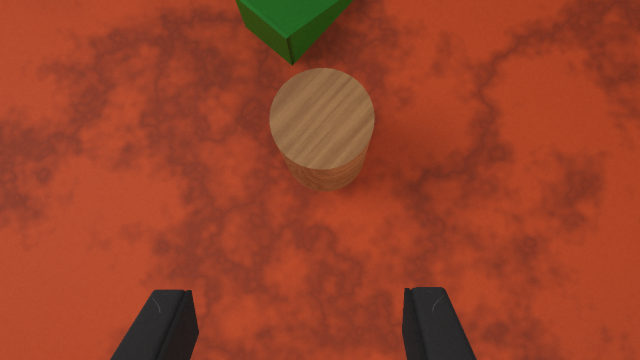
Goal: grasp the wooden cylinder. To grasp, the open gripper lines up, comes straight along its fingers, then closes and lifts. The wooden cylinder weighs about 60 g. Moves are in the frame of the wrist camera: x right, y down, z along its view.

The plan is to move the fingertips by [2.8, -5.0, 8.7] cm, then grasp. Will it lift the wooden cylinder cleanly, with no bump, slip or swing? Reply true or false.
false
